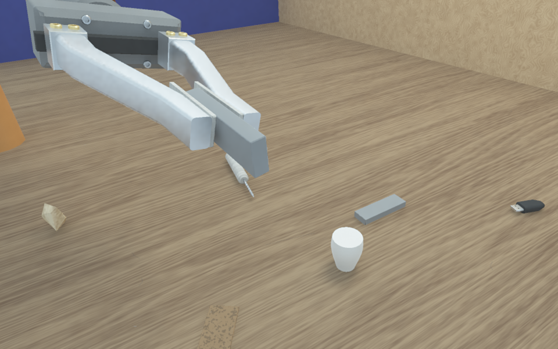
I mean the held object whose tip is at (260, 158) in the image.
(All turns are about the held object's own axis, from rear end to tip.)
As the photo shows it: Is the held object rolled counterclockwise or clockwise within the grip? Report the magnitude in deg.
17.2° counterclockwise
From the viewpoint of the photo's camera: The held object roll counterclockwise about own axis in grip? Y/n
yes
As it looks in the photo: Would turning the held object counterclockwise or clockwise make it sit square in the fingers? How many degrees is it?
17.2° clockwise
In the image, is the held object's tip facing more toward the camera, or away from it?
toward
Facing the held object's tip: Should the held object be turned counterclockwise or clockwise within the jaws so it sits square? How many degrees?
17.2° clockwise
